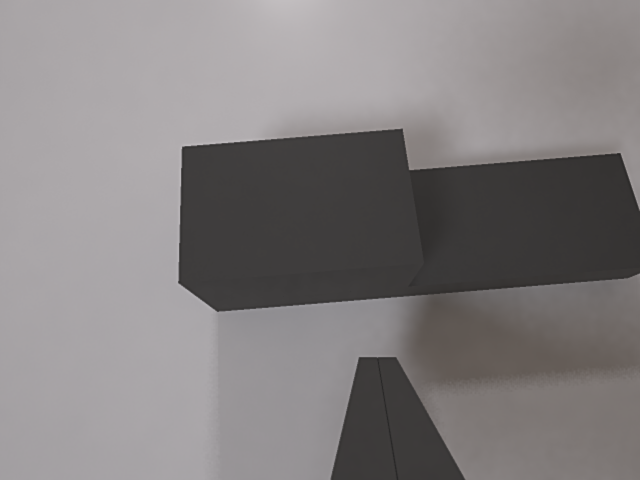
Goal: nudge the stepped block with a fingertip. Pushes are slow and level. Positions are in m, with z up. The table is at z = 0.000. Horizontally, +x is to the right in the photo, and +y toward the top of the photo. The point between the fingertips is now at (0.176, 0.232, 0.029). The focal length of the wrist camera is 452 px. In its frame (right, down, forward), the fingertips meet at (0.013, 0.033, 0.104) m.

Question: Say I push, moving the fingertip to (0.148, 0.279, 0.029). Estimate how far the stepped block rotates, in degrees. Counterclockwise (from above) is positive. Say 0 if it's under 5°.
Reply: -23

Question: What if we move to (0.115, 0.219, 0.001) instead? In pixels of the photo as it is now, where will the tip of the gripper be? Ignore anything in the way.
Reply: (155, 432)

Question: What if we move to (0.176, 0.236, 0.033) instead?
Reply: (376, 361)
